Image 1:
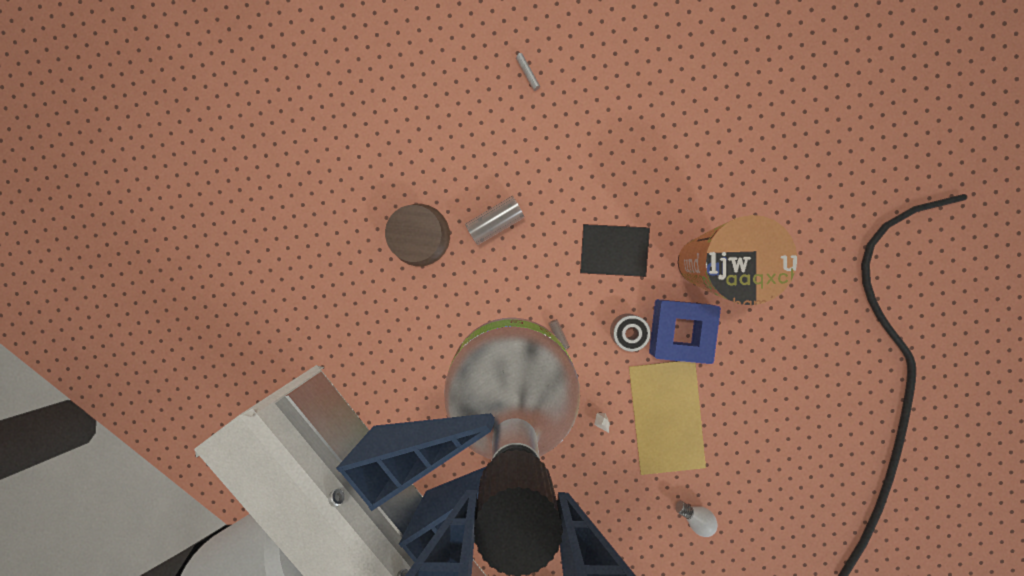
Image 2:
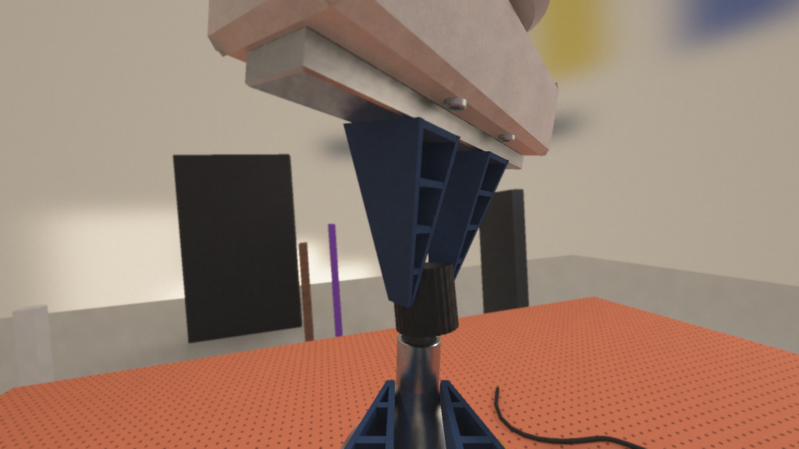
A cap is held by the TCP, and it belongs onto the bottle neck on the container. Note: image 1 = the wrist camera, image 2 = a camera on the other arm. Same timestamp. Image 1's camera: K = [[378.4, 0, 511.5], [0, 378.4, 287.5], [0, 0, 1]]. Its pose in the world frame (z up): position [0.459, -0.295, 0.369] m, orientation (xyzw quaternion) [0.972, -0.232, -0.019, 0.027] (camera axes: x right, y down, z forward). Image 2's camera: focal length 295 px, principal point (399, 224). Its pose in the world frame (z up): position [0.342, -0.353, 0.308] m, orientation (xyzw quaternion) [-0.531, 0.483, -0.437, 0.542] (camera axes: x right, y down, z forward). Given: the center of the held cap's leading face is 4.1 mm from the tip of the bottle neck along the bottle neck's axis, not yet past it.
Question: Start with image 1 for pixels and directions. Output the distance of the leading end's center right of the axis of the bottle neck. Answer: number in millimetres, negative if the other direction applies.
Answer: -0.3

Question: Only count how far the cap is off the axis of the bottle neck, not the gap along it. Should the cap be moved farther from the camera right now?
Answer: No

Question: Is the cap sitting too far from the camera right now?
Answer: Yes

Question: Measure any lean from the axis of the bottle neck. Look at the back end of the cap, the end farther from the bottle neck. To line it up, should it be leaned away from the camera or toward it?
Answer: Away

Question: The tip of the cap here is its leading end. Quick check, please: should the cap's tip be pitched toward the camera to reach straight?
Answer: Yes

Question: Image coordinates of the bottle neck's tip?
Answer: (515, 466)

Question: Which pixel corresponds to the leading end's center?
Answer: (515, 486)

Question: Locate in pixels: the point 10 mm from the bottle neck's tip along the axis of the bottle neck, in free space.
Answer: (517, 491)

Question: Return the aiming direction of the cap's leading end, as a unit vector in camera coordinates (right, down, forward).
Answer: [-0.02, 0.00, 1.00]

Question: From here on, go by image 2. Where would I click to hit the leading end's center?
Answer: (427, 326)

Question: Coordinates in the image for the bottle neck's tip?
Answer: (419, 337)

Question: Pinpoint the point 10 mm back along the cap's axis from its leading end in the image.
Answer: (424, 293)

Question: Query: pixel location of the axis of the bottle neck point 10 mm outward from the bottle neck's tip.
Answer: (420, 305)

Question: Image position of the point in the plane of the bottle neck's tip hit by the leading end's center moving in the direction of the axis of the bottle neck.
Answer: (426, 339)

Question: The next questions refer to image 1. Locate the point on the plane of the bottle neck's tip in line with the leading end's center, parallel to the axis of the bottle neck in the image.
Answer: (515, 476)

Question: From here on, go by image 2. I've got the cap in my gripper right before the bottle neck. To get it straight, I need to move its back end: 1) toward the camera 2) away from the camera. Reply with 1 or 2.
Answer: 1

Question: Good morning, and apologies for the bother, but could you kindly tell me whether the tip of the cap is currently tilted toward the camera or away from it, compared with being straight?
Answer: Toward
